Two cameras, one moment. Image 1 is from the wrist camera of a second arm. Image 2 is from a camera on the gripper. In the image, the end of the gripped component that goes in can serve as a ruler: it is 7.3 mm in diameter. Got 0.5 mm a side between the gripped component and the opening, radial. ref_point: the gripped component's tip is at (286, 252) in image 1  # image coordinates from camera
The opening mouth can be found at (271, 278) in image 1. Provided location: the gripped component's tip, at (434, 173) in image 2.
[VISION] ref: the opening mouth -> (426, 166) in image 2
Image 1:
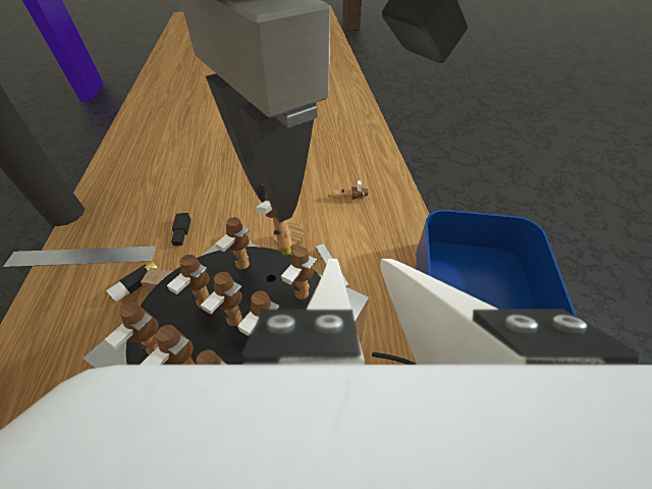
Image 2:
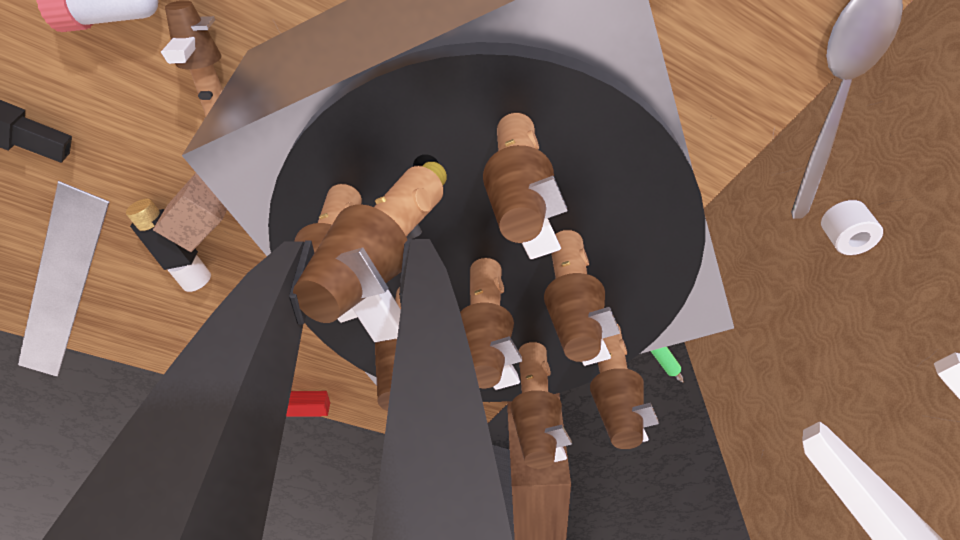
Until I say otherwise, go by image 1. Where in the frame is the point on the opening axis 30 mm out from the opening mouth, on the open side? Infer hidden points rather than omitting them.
(267, 254)

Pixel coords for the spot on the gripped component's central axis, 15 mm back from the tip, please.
(283, 236)

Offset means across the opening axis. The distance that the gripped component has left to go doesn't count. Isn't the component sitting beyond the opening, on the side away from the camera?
Yes

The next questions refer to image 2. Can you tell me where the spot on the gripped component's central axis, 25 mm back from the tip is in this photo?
(391, 220)

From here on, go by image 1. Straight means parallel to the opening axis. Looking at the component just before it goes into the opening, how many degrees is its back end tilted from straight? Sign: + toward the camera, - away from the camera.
-19°

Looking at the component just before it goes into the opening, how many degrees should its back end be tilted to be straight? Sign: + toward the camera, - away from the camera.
+19°

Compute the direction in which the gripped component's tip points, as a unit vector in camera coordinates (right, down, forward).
[0.13, 0.88, 0.46]

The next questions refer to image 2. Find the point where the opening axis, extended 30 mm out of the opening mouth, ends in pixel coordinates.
(416, 220)

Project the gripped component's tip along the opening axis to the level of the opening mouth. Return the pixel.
(441, 126)

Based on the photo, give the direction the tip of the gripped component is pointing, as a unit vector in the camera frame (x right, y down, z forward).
[0.35, -0.56, 0.75]

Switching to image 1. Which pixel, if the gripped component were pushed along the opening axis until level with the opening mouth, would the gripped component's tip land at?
(288, 275)

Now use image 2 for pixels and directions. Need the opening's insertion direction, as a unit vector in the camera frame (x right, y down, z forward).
[0.03, -0.63, 0.77]

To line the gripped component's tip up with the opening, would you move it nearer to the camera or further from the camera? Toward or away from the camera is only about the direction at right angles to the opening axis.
further

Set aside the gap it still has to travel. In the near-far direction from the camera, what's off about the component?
It's too near the camera.
